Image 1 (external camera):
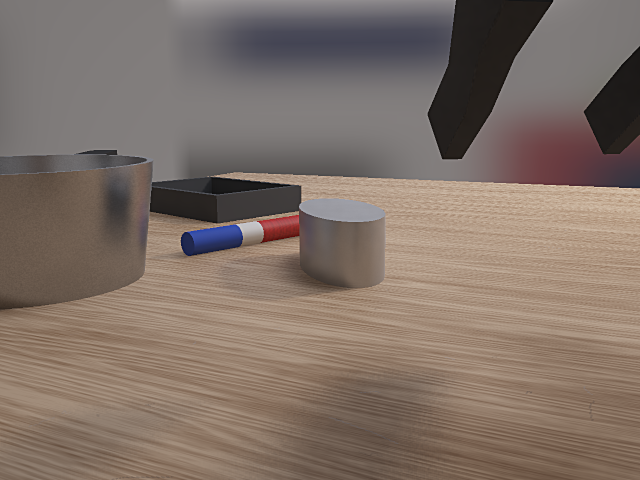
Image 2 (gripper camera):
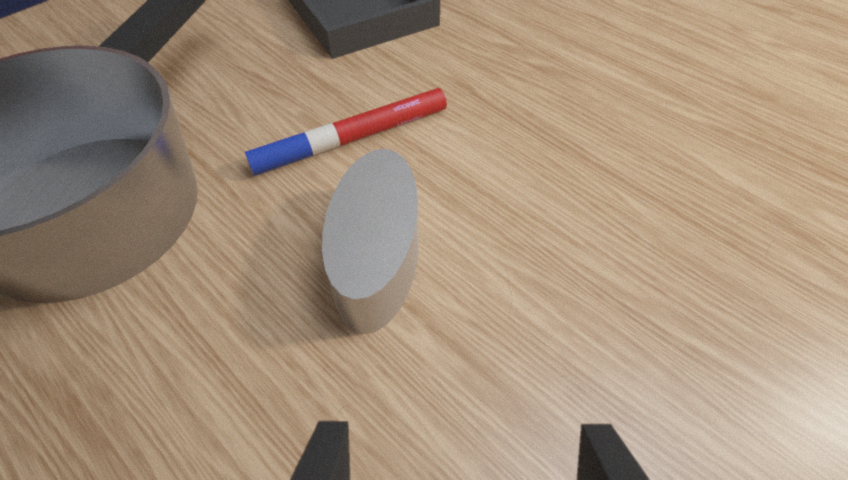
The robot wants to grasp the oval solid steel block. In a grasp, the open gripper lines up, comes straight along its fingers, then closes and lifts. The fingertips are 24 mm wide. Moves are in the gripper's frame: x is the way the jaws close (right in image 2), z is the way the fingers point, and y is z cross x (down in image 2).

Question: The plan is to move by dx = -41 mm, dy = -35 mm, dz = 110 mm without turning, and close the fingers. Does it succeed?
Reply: No

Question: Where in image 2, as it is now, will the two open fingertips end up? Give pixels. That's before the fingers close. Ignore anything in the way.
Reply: (297, 248) and (435, 249)

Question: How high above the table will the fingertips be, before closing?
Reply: 41 mm

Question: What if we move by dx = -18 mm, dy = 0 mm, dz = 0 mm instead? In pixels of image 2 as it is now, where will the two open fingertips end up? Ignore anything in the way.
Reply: (289, 456) and (516, 459)

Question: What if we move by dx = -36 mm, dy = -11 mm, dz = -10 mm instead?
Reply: (212, 442) and (458, 445)

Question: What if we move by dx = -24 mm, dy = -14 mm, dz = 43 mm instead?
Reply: (303, 349) and (484, 350)

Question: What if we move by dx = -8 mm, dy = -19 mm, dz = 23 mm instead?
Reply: (334, 361) and (538, 363)

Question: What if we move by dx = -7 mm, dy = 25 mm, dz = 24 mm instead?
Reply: (341, 476) and (533, 478)

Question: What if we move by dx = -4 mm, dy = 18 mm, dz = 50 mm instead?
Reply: (359, 414) and (528, 416)

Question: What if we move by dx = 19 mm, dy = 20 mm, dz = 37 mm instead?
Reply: (418, 440) and (598, 442)
